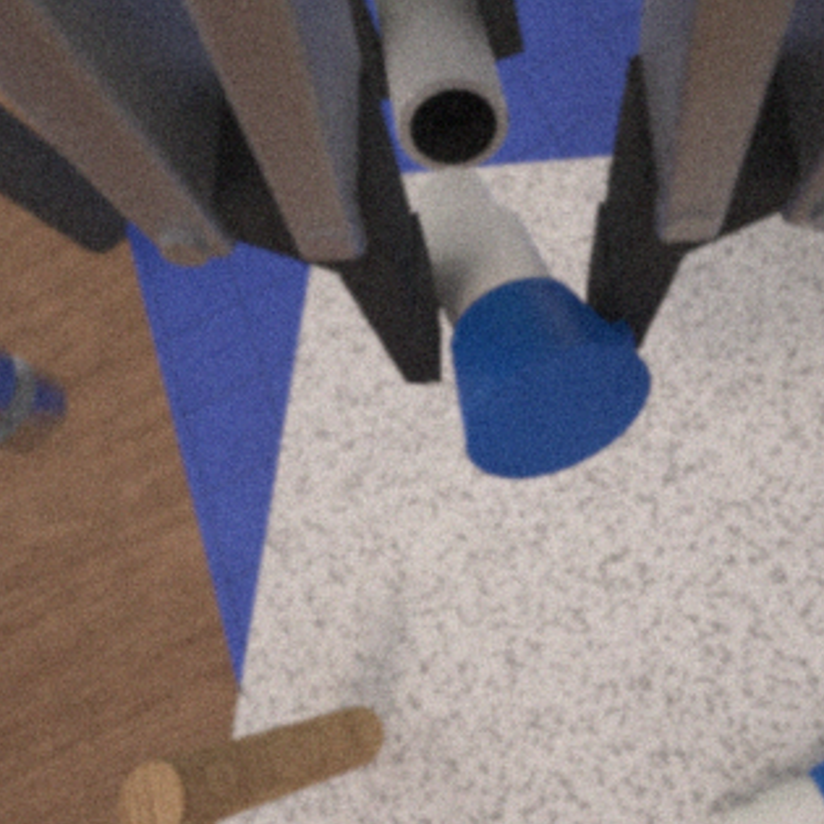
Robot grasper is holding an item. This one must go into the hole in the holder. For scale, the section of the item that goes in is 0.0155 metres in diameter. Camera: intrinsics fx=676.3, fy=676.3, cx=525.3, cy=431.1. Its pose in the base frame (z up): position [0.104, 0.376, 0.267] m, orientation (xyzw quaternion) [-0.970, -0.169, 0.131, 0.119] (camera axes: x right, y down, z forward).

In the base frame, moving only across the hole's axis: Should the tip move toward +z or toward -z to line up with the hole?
+z
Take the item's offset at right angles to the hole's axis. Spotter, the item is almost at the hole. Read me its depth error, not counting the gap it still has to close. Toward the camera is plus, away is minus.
-6.7 mm
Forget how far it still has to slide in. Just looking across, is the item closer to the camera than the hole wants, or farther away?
farther away
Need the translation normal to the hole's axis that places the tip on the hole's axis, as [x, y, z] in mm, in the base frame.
[3.3, 3.2, 6.0]
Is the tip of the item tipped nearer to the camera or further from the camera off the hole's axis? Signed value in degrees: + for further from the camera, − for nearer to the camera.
9
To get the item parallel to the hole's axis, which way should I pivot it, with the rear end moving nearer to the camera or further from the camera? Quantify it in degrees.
9° further
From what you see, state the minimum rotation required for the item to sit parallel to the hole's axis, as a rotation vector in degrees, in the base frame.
[7, 3, -11]
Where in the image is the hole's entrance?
(454,128)
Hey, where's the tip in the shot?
(452,204)
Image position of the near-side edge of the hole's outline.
(446,89)
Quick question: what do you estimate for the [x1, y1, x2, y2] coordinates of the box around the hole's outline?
[409, 88, 497, 164]
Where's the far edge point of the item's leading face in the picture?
(460,235)
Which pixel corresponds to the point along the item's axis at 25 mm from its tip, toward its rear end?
(494,289)
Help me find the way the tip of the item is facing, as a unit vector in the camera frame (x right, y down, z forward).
[-0.35, -0.75, 0.56]
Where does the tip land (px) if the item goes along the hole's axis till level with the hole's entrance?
(442,160)
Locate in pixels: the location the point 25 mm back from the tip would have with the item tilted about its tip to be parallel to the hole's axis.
(474,310)
